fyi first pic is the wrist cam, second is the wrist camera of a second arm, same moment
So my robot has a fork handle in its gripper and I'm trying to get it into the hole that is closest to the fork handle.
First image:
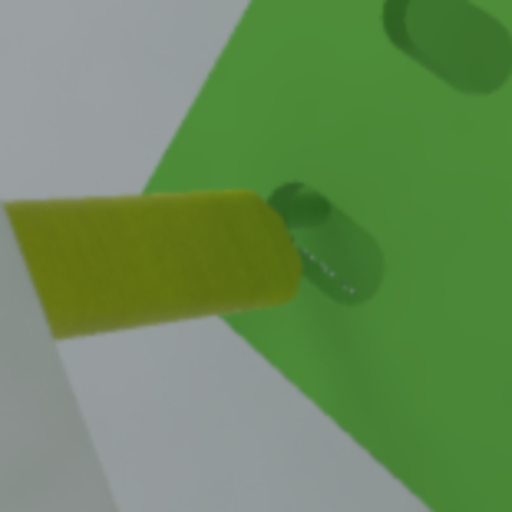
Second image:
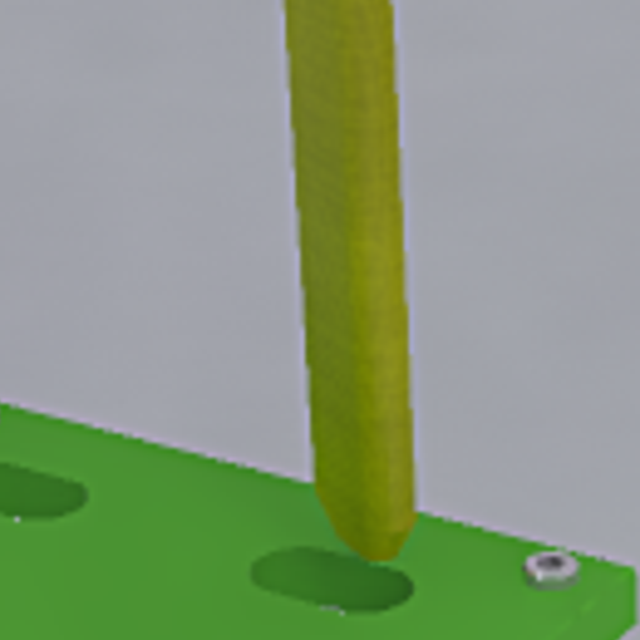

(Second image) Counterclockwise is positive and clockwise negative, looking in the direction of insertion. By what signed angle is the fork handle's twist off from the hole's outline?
-27°

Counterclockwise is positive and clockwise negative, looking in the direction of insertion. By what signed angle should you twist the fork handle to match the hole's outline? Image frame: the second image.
+27°

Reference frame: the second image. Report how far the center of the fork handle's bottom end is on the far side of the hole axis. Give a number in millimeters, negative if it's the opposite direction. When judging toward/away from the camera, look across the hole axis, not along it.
+0.1
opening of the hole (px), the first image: (321, 242)
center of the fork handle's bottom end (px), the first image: (279, 244)
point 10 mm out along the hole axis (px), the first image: (277, 247)
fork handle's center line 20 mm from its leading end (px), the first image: (181, 254)
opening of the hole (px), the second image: (330, 579)
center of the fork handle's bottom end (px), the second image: (367, 543)
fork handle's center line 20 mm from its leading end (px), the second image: (356, 337)
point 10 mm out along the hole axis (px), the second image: (324, 479)
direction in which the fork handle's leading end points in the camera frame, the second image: [0.04, 0.92, 0.39]
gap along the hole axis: 3.3 mm
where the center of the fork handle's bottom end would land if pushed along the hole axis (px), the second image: (369, 576)
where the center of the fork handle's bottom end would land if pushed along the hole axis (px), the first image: (294, 243)
